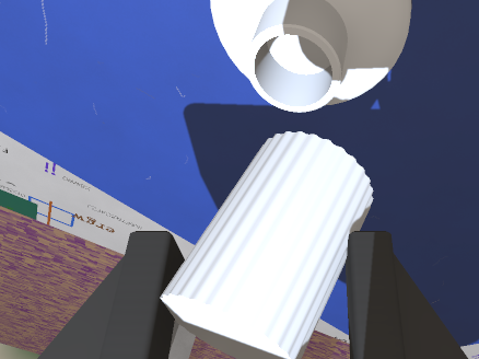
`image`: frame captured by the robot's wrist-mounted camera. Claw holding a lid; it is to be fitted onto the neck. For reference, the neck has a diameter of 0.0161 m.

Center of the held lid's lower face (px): (314, 180)
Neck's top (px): (293, 73)
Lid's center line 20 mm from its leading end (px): (262, 273)
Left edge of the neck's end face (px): (245, 60)
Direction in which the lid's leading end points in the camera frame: [0.41, -0.79, 0.47]
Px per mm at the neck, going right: 6.1
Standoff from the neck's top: 12 mm
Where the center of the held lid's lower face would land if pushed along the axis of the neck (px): (323, 135)
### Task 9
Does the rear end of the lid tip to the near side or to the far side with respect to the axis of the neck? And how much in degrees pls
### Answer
6° to the far side
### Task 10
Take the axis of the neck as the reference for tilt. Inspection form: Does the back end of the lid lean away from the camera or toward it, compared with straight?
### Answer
The back end leans 6° away from the camera.
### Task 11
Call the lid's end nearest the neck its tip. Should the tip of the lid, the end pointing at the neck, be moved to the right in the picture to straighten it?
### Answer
No
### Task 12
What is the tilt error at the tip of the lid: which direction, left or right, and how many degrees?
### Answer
Right, 14°
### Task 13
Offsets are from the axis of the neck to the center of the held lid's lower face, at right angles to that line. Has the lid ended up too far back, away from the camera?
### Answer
Yes
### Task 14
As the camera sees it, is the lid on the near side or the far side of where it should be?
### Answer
the far side
